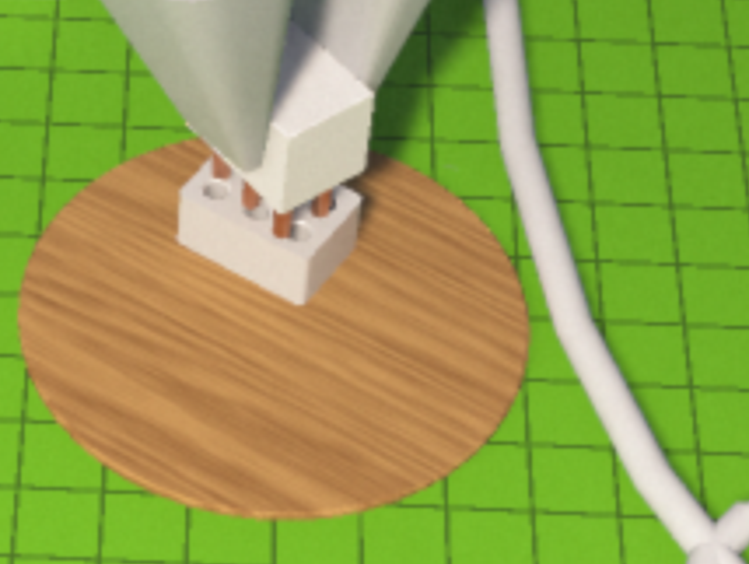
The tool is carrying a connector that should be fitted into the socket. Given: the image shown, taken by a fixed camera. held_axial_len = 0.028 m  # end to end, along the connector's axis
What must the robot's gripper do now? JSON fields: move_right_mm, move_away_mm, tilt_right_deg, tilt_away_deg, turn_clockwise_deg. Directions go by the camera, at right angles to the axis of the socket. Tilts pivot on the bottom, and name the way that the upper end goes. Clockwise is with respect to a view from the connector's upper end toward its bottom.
{"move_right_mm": 0.1, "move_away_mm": 0.3, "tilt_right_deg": 0, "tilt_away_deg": 0, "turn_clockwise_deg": -19}
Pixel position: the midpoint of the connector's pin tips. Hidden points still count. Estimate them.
[270, 192]
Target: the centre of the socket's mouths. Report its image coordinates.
[270, 195]
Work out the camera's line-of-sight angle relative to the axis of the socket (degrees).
44 deg
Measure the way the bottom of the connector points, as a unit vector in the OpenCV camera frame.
[0.00, 0.63, 0.77]
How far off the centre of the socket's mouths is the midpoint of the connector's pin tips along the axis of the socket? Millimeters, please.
1.0 mm
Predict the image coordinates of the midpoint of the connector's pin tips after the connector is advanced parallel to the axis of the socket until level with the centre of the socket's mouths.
[269, 196]
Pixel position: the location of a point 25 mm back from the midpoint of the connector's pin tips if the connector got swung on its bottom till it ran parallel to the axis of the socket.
[280, 82]
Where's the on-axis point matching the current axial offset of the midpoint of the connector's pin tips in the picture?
[271, 191]
